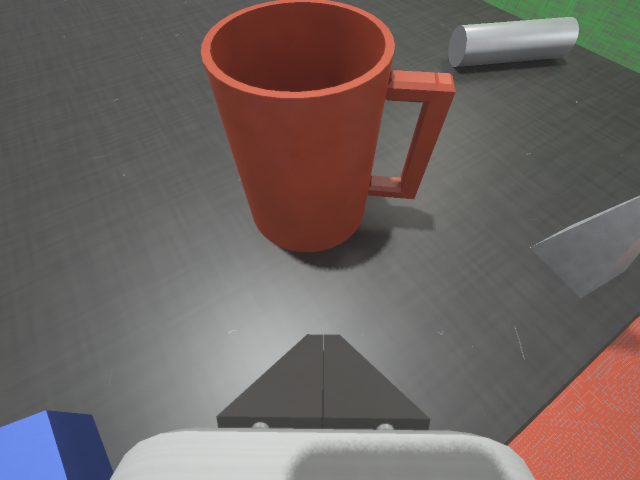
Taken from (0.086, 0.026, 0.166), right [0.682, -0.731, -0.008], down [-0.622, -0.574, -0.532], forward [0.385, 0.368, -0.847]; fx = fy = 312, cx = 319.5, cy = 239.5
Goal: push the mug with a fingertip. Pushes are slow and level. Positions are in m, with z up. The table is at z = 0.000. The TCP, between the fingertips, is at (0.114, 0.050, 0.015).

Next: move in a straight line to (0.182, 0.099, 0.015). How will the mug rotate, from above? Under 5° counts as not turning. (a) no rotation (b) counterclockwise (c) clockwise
b
